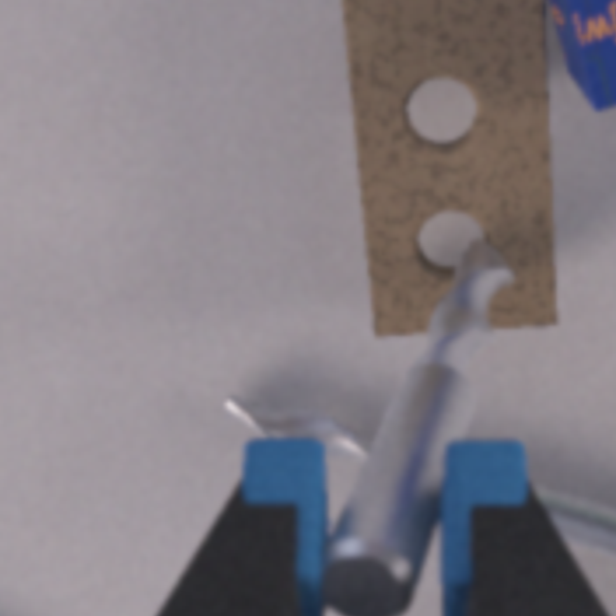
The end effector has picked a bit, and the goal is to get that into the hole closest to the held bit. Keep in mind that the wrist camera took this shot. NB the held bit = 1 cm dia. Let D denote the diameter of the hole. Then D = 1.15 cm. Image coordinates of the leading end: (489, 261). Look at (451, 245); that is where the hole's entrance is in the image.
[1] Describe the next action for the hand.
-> Tilt the bit's back end 10° to the right, pivoting on its leading end. Shift the bit 6.3 mm to the left and 3.3 mm nearer to the camera. Then guide it straight in.
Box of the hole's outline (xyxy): [418, 212, 484, 276]
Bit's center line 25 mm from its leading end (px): (468, 316)
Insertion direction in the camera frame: [0.04, -0.34, 0.94]
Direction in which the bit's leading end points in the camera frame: [0.21, -0.37, 0.91]
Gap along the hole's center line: 0.7 mm
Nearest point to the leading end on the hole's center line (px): (451, 246)
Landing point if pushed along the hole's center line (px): (489, 260)
